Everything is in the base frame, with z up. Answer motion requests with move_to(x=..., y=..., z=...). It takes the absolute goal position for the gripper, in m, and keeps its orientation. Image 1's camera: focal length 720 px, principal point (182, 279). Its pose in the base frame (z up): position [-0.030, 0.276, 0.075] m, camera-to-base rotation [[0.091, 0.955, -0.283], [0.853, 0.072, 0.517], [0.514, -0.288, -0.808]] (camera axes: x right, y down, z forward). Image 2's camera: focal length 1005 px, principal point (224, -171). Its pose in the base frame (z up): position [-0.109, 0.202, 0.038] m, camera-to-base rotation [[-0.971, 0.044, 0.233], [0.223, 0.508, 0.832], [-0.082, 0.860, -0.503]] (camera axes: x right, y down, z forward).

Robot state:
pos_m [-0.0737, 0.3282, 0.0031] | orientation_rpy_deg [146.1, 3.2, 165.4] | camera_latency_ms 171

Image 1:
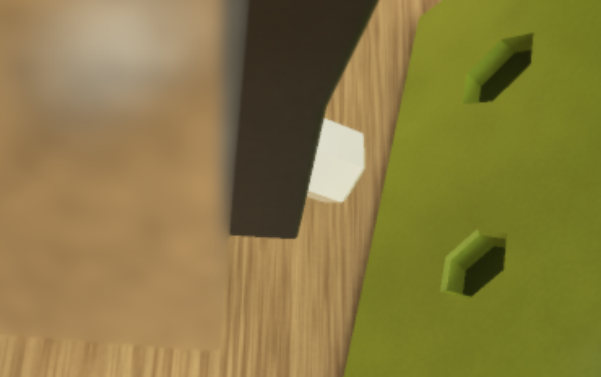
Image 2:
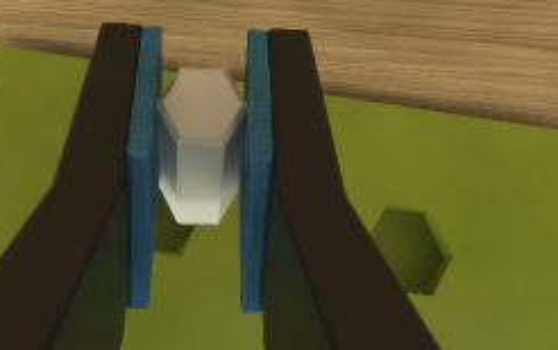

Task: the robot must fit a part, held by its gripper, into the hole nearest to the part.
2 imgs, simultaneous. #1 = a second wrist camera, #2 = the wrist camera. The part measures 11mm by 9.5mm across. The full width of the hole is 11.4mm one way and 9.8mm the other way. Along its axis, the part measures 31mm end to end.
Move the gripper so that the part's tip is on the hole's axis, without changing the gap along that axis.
move_to(x=-0.0738, y=0.3282, z=0.0031)
